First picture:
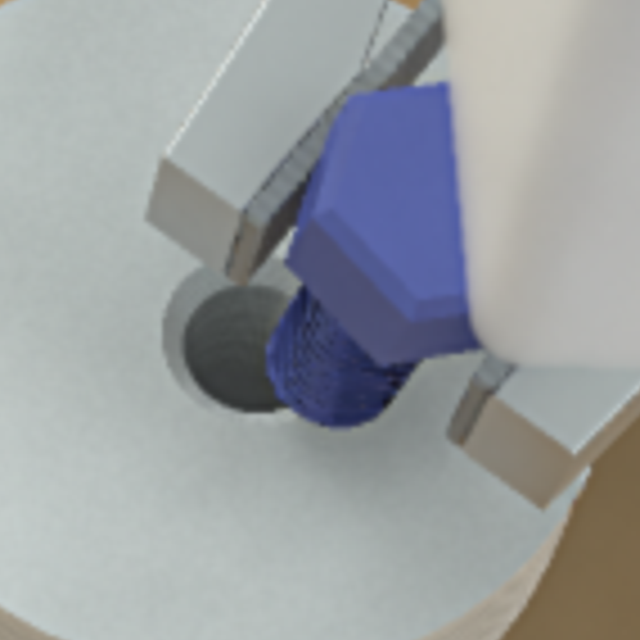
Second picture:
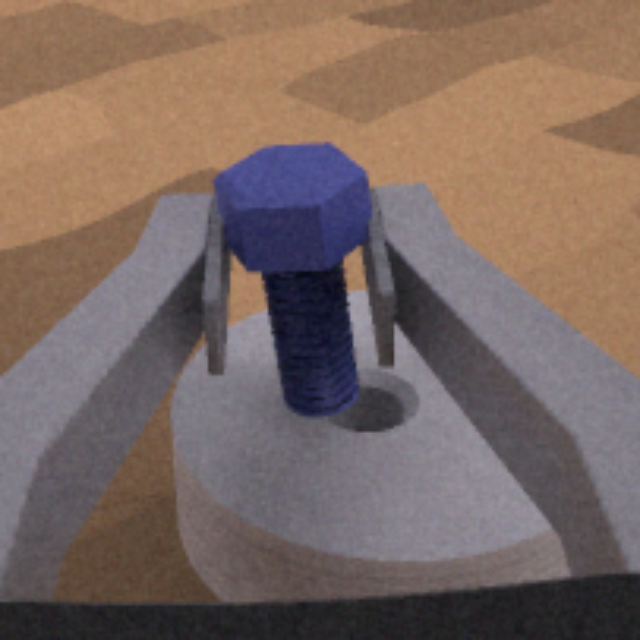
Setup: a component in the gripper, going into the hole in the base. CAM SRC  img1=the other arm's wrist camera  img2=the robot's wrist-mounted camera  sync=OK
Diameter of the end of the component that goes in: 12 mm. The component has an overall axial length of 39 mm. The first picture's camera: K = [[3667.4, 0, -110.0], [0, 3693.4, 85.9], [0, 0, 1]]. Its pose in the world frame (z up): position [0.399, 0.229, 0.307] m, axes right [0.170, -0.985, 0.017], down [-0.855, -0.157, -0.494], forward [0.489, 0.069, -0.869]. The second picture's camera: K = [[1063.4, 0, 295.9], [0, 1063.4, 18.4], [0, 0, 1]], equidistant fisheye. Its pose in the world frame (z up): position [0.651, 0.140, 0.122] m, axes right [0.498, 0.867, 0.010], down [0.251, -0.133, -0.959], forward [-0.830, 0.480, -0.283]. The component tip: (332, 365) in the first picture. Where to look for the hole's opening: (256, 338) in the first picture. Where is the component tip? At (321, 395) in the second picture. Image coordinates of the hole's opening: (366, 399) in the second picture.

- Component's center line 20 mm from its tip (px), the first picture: (390, 280)
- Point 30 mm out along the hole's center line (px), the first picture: (295, 172)
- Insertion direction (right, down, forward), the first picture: [-0.02, 0.49, 0.87]
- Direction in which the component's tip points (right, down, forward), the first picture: [-0.12, 0.41, 0.90]
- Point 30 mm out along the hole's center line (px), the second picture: (374, 230)
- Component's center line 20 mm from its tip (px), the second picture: (305, 285)
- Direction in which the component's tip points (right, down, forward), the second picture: [0.13, 0.95, 0.28]
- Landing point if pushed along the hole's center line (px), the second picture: (321, 404)
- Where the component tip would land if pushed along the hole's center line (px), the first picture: (330, 374)

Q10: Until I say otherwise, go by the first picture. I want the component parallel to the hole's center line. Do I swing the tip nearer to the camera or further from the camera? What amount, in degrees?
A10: 3 deg nearer

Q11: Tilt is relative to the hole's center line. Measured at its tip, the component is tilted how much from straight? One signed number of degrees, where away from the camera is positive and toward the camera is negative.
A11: +3°

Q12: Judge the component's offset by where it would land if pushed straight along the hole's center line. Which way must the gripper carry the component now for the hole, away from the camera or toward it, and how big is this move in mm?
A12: Away from the camera, 1.5 mm.

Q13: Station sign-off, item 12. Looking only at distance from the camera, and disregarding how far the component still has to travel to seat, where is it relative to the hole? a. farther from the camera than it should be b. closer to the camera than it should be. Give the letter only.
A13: b

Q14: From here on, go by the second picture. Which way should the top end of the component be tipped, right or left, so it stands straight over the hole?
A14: It should be tipped right.

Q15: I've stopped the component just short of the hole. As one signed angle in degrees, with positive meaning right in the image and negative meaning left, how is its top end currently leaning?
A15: -8°

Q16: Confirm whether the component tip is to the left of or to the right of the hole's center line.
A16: Left
